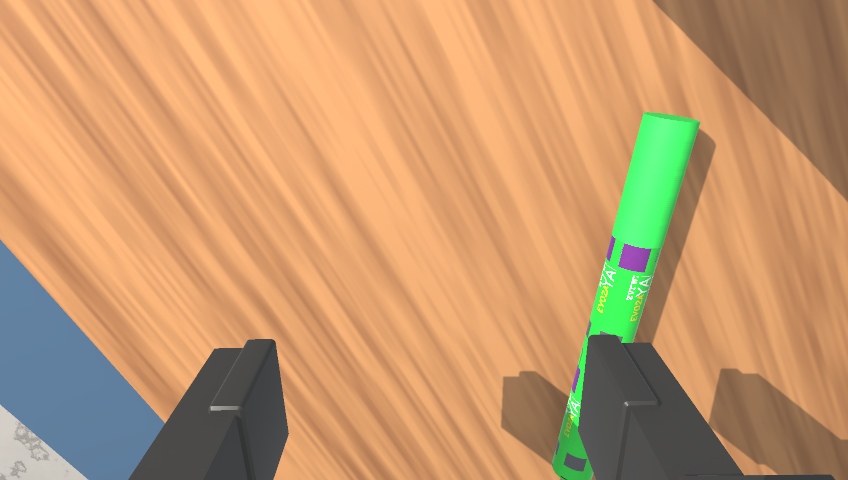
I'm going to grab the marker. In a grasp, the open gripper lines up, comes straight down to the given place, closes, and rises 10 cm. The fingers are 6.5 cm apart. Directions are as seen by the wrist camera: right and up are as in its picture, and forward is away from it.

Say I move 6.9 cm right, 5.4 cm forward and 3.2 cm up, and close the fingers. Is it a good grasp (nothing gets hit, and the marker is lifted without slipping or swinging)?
No.
